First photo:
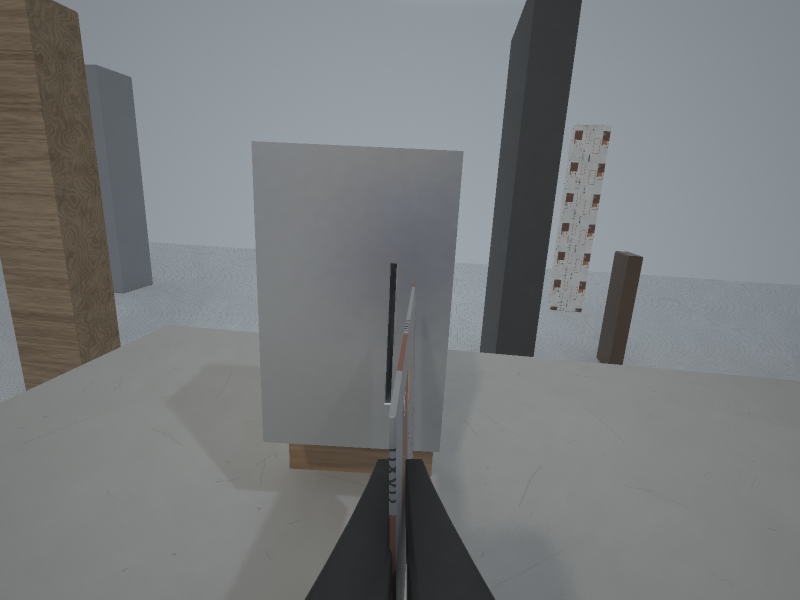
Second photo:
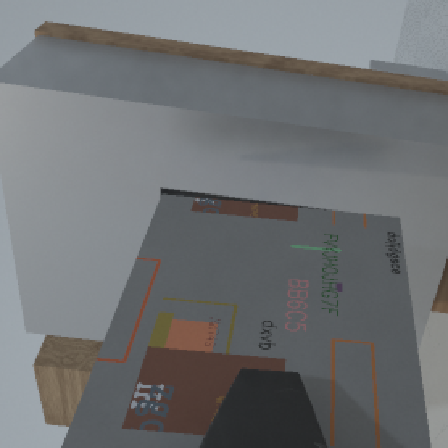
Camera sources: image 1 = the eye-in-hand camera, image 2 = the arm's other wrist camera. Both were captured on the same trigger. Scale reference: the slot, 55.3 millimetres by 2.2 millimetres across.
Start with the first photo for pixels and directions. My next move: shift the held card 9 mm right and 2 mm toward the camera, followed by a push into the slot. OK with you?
Not yet. That move goes the wrong way. Tilt the held card's rear end 2.2° right, pivoting on its leading end. Turn it 2.7° clockwise, as seen from its rear end. Move the held card 9 mm left and 2 mm toward the camera. Then slide it straight in.
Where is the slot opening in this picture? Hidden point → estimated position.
(390, 336)
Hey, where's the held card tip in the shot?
(413, 361)
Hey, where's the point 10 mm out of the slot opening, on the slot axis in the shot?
(389, 346)
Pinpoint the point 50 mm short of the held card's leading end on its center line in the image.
(405, 445)
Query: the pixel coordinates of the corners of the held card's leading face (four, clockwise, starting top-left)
(412, 287), (415, 287), (414, 429), (411, 429)
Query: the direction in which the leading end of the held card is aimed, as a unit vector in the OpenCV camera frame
[0.07, -0.24, 0.97]
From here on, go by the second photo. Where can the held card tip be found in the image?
(281, 207)
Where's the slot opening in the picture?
(270, 207)
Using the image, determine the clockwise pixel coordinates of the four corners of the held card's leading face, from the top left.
(168, 194), (393, 216), (393, 219), (168, 197)
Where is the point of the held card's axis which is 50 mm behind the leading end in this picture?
(264, 349)
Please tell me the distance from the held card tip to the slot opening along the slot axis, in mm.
16 mm
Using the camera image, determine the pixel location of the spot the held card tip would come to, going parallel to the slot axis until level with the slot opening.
(284, 176)
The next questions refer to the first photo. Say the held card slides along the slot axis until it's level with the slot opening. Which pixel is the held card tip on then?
(413, 344)
